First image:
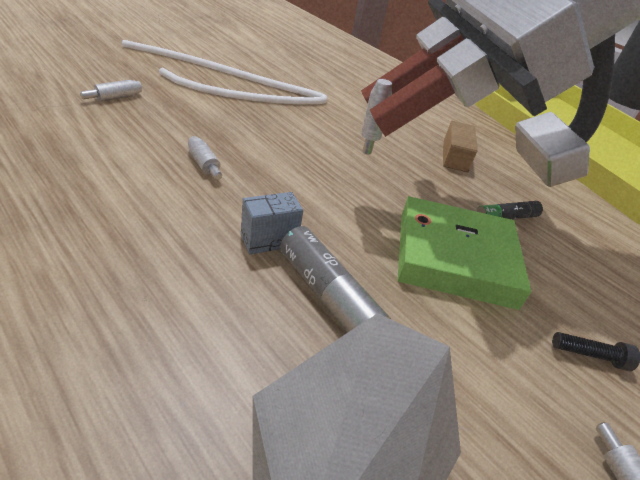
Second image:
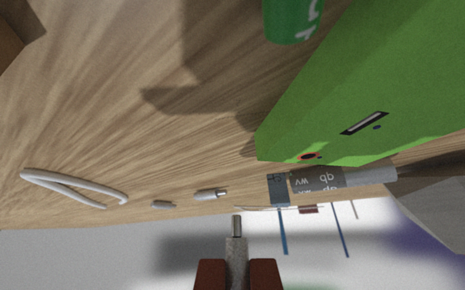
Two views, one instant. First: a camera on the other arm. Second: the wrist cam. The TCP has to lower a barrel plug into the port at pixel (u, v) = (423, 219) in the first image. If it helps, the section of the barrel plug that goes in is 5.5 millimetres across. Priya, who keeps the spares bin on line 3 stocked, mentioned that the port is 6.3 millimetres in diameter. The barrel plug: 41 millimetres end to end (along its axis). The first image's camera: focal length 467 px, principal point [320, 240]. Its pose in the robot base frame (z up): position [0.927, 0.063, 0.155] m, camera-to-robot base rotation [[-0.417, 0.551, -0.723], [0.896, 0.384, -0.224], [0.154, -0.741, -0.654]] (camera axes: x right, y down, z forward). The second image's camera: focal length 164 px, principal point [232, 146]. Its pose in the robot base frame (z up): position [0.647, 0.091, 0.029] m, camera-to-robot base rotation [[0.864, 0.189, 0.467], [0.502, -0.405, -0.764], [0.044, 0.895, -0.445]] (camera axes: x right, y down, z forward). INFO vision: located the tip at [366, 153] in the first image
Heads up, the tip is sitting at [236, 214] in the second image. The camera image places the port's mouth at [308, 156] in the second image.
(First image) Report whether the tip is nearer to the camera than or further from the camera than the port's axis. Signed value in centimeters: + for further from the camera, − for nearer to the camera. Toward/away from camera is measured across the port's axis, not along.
1.74
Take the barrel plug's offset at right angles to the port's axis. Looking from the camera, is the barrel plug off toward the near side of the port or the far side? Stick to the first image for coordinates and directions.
Far side
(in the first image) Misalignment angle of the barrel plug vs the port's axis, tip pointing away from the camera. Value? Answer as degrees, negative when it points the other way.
-2
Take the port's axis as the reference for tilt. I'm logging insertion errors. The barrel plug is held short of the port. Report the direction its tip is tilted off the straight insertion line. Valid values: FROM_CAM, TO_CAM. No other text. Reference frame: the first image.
TO_CAM
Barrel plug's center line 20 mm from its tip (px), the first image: [374, 120]
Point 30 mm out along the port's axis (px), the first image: [440, 174]
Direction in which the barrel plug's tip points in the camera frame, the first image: [-0.16, 0.76, 0.63]
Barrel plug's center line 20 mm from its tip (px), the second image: [237, 258]
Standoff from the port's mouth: 2.00 cm
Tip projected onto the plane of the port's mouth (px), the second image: [234, 178]
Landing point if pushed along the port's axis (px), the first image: [359, 182]
